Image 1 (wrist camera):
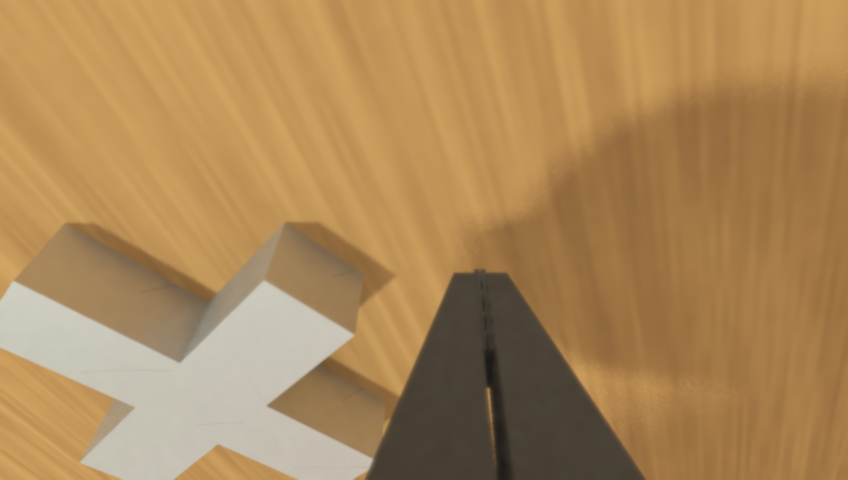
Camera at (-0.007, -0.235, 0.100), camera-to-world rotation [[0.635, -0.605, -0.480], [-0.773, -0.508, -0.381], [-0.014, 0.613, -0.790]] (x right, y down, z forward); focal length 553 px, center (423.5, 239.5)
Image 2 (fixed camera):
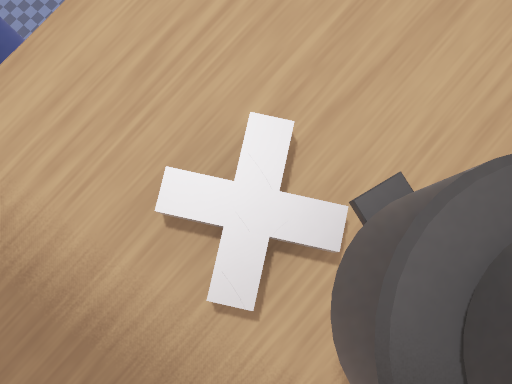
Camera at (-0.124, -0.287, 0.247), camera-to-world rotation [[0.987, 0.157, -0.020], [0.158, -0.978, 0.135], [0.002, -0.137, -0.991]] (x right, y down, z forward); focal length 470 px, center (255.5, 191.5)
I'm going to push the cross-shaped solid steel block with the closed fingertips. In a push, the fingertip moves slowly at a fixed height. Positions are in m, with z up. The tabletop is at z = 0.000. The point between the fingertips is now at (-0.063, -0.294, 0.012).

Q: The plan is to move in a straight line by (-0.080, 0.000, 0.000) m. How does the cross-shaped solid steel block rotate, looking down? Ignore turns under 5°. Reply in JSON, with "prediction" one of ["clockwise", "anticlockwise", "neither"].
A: {"prediction": "clockwise"}

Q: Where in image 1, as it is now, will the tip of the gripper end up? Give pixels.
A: (287, 447)

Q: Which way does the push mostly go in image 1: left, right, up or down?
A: left

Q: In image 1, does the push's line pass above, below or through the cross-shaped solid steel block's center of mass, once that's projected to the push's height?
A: Below it
